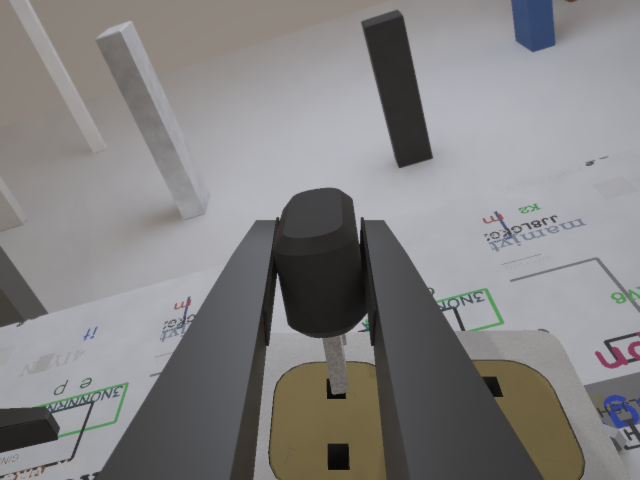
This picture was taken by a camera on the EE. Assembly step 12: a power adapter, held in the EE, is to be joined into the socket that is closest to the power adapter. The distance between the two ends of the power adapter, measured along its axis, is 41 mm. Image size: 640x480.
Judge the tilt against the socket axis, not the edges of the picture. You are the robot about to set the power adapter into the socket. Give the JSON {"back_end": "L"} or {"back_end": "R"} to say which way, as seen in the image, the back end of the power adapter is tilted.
{"back_end": "L"}

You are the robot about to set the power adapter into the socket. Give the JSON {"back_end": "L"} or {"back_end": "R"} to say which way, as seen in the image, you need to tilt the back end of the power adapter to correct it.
{"back_end": "R"}

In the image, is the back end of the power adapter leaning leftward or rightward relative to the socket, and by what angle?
Leftward, 9°

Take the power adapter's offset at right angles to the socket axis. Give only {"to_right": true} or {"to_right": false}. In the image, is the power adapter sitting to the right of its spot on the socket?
{"to_right": true}

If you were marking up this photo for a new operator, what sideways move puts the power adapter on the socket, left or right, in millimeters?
Left, 1 mm

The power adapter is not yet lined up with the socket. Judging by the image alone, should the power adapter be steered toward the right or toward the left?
Toward the left

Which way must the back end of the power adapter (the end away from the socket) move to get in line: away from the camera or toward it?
Toward it

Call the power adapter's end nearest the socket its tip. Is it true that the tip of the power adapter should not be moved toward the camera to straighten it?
Yes

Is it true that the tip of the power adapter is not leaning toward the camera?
No

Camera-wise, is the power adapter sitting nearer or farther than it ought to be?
farther

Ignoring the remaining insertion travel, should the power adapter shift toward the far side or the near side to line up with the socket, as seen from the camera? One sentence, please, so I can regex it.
It should shift toward the near side.
